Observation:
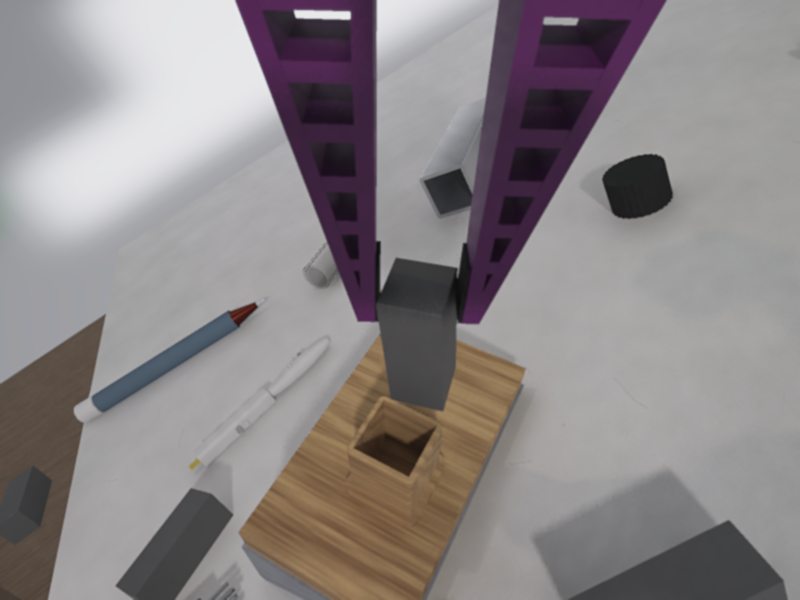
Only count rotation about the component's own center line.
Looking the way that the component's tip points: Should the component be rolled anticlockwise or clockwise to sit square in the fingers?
anticlockwise

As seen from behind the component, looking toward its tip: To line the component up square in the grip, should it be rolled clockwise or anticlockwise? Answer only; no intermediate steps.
anticlockwise

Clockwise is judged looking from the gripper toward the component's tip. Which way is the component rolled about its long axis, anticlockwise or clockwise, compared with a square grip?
clockwise

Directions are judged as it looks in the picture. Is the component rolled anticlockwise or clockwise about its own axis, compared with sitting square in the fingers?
clockwise
